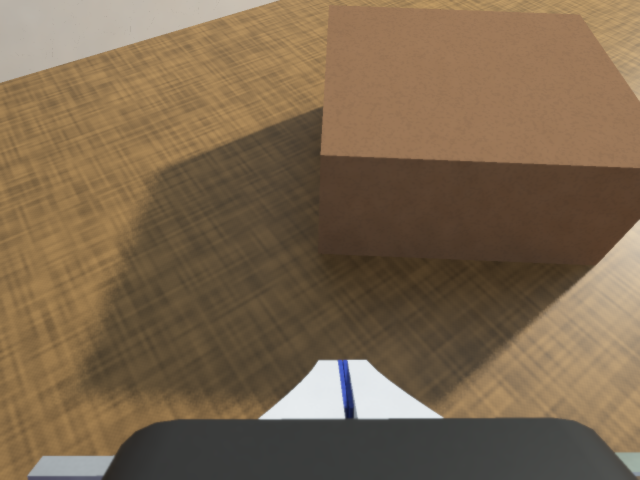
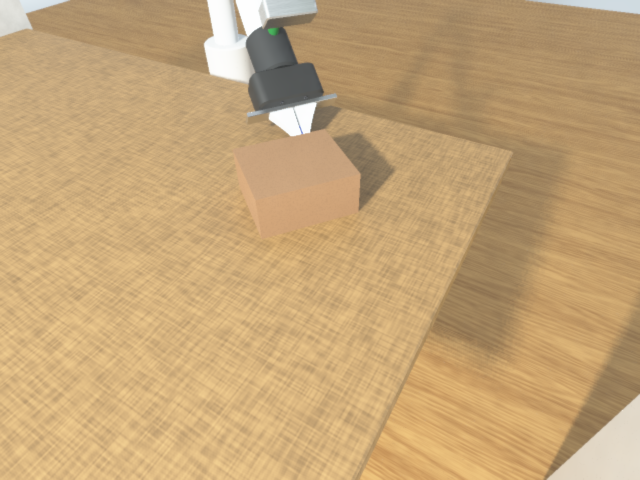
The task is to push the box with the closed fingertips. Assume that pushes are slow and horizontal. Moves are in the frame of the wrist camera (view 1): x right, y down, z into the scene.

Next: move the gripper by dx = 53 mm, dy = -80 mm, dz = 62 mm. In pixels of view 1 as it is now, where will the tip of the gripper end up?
[449, 155]

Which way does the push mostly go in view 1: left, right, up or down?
up

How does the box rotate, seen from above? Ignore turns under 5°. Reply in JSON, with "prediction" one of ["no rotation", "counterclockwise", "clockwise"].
{"prediction": "no rotation"}

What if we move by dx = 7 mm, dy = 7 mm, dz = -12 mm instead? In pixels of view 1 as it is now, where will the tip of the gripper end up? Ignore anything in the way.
[369, 406]

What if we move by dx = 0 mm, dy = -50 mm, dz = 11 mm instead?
[340, 214]

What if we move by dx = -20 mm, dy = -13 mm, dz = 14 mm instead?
[282, 321]
